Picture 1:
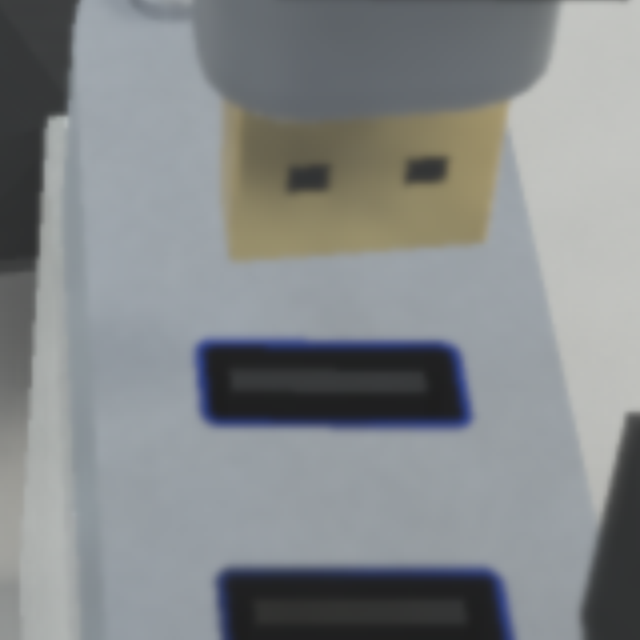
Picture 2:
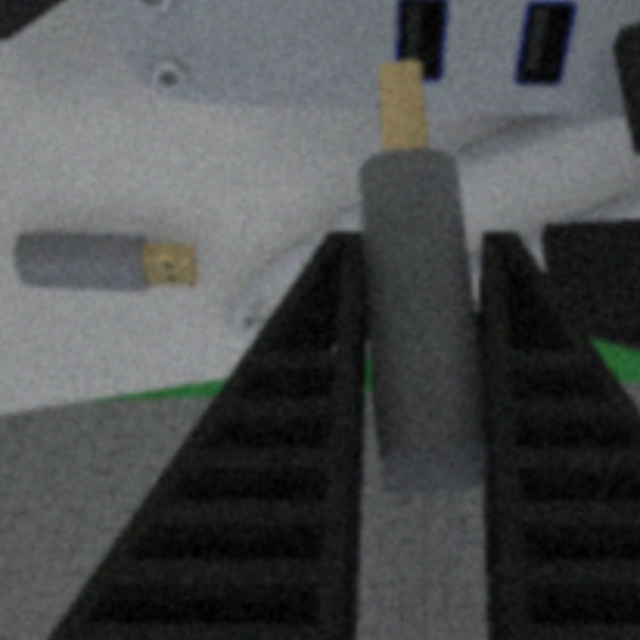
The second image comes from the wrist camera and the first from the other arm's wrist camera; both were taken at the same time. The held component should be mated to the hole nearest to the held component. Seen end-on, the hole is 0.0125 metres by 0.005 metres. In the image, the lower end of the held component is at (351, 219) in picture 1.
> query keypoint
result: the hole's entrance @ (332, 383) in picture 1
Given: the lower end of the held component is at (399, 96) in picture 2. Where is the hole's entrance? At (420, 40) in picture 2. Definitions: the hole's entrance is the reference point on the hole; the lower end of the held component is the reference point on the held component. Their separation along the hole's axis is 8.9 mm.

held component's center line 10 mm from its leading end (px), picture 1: (367, 69)
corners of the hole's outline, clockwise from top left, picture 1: (201, 344), (452, 347), (466, 423), (208, 421)
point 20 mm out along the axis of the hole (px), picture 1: (392, 70)
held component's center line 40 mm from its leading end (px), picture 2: (432, 454)
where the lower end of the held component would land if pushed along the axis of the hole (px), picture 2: (400, 39)
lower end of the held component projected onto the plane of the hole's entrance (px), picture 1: (327, 348)
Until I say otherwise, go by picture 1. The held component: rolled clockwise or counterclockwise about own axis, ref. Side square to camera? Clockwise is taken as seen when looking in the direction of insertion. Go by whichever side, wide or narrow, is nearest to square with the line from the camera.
counterclockwise
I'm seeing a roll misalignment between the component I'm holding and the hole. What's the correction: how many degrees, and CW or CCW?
3° CW
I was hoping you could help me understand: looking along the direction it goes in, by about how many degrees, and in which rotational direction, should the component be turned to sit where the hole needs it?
3° clockwise
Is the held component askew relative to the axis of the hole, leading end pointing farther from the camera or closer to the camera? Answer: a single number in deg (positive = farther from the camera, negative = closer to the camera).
6
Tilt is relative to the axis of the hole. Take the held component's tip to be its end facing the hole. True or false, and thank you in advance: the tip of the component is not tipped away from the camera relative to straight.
False
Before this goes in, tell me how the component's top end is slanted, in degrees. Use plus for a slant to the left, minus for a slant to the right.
+3°
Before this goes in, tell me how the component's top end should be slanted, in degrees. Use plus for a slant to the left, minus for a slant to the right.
-3°
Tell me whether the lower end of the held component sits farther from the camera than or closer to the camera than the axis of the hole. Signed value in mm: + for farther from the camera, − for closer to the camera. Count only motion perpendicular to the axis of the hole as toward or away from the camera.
2.2
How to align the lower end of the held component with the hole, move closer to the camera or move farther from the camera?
closer
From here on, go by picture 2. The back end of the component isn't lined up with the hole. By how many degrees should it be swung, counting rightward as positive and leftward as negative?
-5°
